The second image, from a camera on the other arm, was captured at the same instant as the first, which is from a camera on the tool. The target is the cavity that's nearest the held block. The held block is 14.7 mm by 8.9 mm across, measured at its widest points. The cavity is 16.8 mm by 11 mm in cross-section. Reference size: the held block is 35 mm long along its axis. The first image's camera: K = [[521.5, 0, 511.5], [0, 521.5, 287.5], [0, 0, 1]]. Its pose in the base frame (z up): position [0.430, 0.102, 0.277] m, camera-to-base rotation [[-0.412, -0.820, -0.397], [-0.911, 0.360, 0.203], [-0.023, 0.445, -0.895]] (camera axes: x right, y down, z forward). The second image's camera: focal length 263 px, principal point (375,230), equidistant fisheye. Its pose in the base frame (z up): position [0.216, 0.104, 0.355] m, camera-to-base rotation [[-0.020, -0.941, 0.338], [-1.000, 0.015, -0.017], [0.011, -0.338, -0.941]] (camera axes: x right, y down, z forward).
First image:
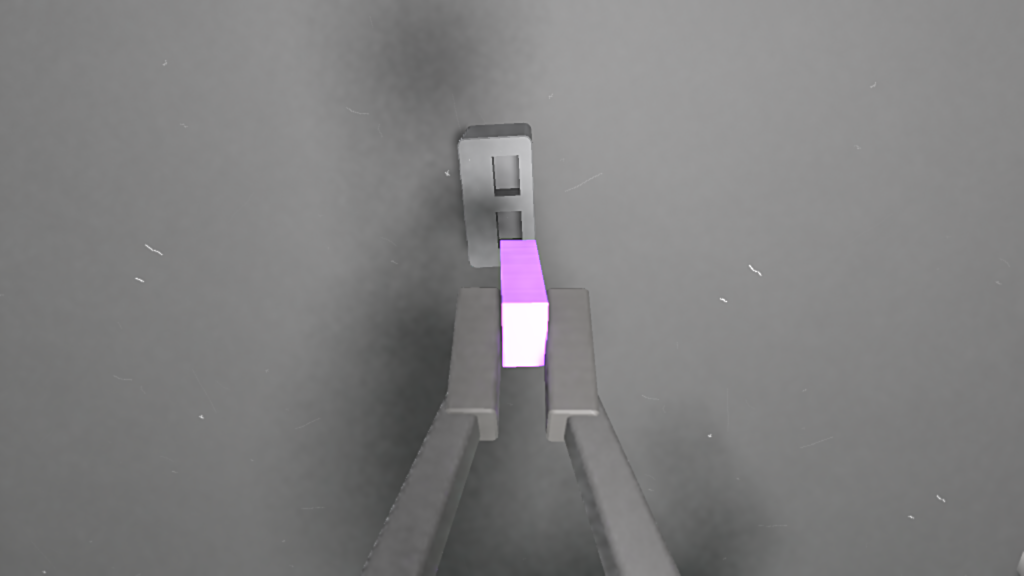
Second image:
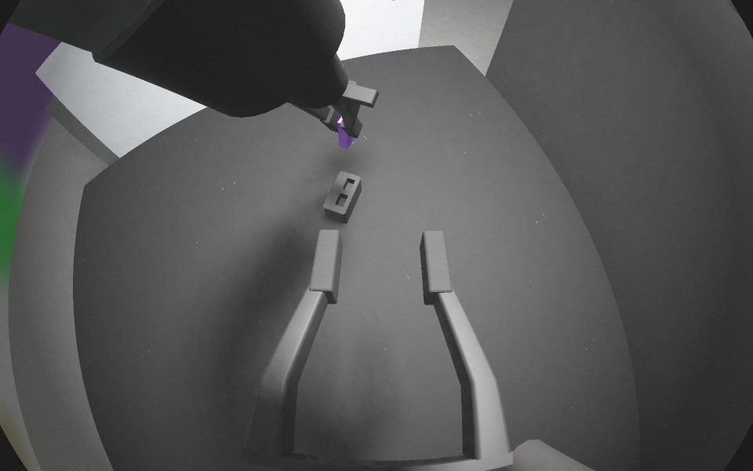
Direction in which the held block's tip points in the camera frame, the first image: [-0.03, -0.44, 0.90]
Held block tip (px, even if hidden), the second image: (346,142)
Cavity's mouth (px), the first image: (506,176)
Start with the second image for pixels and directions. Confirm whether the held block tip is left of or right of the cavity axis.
Right
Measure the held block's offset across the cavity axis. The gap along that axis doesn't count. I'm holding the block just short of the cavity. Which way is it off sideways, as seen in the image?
Right.
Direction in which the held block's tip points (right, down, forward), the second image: [-0.06, 0.32, 0.94]
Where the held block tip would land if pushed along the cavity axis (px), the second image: (352,186)
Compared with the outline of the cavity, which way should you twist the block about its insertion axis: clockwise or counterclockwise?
Twist it counterclockwise.
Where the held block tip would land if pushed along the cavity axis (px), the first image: (520,178)
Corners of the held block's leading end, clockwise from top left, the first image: (502,241), (533,241), (532,289), (502,290)
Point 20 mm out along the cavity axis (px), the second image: (347,176)
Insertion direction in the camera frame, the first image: [0.02, -0.45, 0.90]
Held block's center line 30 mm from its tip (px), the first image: (523,323)
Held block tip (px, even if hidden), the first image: (517,266)
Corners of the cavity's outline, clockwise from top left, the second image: (347,177), (355,180), (350,191), (342,188)
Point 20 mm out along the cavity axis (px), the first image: (504,189)
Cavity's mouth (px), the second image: (348,184)
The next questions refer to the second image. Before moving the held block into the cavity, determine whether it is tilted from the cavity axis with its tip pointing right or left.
Left
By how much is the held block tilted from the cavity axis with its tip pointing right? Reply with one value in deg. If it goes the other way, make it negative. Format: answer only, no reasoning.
-2.8
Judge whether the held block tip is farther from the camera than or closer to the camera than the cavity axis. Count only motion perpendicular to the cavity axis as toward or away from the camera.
Closer
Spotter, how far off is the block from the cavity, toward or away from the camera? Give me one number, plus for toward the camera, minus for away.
+4 mm
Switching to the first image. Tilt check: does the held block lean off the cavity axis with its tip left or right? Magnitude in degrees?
Left, 3.1 deg
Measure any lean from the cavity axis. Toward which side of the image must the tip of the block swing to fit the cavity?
Right
